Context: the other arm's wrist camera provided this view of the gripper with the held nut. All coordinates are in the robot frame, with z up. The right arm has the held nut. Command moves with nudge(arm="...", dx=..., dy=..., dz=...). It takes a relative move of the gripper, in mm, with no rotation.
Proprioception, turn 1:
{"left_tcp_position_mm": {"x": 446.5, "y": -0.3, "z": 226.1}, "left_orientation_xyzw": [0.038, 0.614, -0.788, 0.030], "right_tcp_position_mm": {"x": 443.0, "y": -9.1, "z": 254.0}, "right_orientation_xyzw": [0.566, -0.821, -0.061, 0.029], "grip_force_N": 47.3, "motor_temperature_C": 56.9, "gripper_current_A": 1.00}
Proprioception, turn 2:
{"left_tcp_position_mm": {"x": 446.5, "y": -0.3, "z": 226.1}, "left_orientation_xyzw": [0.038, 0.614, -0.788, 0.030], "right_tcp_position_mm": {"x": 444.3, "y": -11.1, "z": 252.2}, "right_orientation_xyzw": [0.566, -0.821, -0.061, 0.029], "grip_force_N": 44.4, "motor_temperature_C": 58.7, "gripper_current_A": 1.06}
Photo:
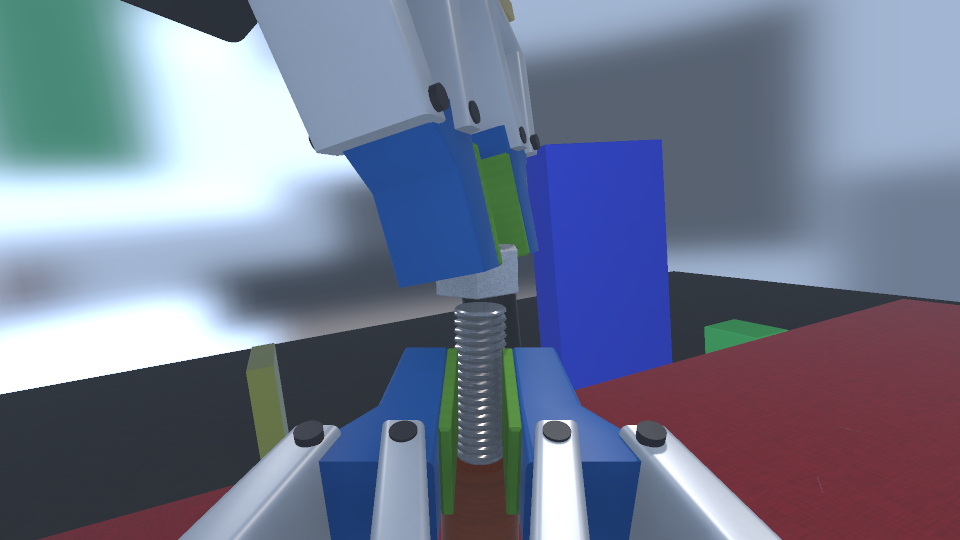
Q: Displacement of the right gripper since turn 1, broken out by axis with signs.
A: {"x": 1.3, "y": -2.0, "z": -1.8}
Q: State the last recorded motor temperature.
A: 58.7 C
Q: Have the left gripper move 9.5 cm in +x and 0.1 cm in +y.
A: nudge(arm="left", dx=95.0, dy=1.0, dz=0.0)
